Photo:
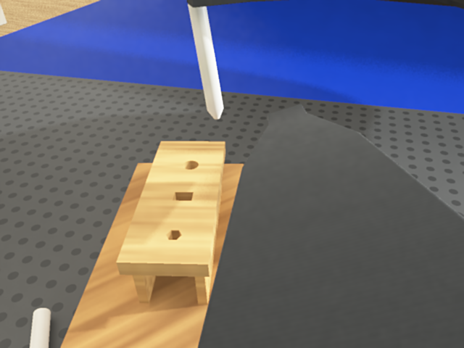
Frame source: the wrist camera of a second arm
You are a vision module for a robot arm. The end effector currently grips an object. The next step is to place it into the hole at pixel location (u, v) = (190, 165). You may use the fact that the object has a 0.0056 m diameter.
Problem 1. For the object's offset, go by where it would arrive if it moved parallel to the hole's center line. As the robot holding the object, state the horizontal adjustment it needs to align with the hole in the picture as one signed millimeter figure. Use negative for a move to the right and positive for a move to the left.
+10.7 mm
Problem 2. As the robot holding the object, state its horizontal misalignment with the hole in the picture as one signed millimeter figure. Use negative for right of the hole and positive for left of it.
-10.7 mm
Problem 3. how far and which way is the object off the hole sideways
10.7 mm right
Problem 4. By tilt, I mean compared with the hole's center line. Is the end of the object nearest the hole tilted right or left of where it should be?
right
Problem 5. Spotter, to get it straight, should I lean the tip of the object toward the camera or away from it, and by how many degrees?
Away from the camera, 17°
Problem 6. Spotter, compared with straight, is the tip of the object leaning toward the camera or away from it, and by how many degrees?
Toward the camera, 17°
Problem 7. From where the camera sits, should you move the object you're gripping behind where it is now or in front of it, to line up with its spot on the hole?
In front
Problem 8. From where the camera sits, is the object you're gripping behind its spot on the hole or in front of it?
Behind
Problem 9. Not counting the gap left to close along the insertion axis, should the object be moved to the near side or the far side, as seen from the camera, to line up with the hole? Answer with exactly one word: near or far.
near
